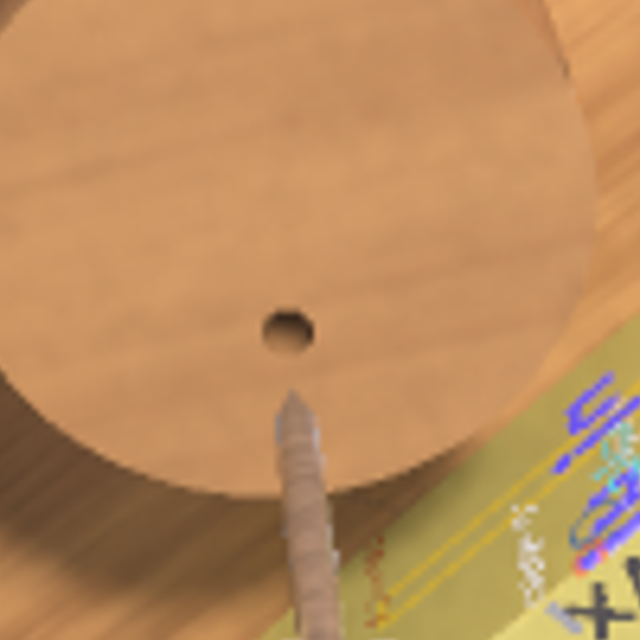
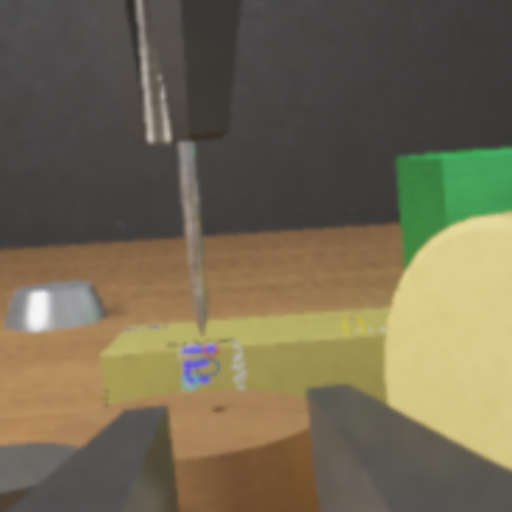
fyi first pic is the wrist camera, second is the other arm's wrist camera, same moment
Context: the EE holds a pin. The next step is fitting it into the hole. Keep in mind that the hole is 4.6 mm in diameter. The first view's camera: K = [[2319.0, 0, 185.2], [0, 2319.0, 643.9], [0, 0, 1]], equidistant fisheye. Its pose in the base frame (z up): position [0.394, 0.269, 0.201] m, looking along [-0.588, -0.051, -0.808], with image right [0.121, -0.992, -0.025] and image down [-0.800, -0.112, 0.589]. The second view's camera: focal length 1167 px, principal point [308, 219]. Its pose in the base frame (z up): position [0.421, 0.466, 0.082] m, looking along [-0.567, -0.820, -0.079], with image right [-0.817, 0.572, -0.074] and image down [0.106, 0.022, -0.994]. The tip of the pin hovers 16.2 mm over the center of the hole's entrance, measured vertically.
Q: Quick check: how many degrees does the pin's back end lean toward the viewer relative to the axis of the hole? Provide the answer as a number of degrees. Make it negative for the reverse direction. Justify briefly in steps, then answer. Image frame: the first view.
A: If it were straight, the pin would be seen about 30° from end-on
It's seen about 32° from end-on
Its back end leans 32 - 30 = 2° away from the viewer, so its tip points toward the viewer
=> -2

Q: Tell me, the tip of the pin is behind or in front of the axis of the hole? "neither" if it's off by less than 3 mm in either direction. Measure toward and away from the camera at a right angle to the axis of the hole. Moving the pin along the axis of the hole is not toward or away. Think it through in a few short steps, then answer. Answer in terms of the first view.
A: The first view: tip at [292, 390], hole at [287, 333]
The second view: tip at [202, 336], hole at [222, 409]
Let g be the gap along the axis, d the offset away from the first view's camera, and s the offset to the right in the first view
s ≈ 0.2 mm
In the first view it looks 4.6 mm out along the axis: 0.48 g + 0.88 d = 4.6
In the second view it looks 15.3 mm out along the axis: 0.97 g + 0.15 d + 0.18 s = 15.3
Solving: g = 16.3 mm, d = -3.7 mm
=> In front

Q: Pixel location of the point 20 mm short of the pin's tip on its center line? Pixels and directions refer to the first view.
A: [309, 534]

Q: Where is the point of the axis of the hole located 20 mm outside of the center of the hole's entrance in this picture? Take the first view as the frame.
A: [290, 453]

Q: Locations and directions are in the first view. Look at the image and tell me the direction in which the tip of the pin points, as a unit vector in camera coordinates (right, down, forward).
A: [-0.02, -0.61, 0.79]

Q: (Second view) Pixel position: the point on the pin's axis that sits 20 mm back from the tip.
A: [194, 241]

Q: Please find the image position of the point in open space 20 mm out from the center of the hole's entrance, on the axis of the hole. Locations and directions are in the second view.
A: [214, 316]

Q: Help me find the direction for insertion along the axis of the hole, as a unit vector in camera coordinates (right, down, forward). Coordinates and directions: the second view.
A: [0.07, 0.99, 0.08]

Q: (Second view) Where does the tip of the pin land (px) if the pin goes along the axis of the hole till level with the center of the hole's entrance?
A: [208, 412]

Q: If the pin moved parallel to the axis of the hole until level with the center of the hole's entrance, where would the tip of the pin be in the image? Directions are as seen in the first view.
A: [289, 296]

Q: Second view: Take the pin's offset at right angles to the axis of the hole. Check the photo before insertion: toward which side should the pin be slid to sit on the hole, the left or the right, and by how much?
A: The right, 2.9 mm

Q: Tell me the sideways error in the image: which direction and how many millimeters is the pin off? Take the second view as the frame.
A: Left, 2.9 mm
